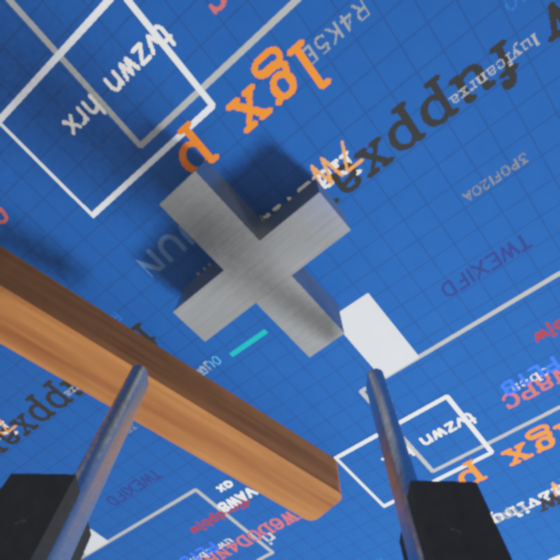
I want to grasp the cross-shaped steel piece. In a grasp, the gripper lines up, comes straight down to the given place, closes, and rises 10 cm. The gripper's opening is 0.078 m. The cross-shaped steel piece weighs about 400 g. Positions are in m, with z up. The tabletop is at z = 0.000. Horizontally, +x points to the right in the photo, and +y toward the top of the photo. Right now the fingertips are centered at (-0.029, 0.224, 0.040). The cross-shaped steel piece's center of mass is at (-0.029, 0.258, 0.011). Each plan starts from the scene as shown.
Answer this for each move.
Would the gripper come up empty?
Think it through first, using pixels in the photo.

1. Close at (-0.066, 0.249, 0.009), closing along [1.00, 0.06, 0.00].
Open fingertips: (72, 285) and (264, 275)
Their height above the table: 0.009 m
Way in: a finger hits the cross-shaped steel piece at (276, 280).
Answer: Yes

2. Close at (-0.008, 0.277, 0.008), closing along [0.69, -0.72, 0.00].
Open fingertips: (239, 131) and (380, 281)
Their height above the table: 0.008 m
Way in: clear.
The fingers overlap it by 0.014 m from their tips.
Width at the pads: 0.016 m
Once gripped, the pads press on it head-on.
Weight: about 400 g
Center of mass: (259, 261), 0.028 m horizontally from the middle of where it's gripped
The pads can hold that.
Answer: No

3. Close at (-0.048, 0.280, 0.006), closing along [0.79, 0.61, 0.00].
Open fingertips: (136, 261) and (292, 136)
Their height above the table: 0.006 m
Way in: clear.
The fingers overlap it by 0.016 m from their tips.
Width at the pads: 0.017 m
Once gripped, the pads press on it head-on.
Weight: about 400 g
Center of mass: (259, 261), 0.028 m horizontally from the middle of where it's gripped
The pads can hold that.
Answer: No
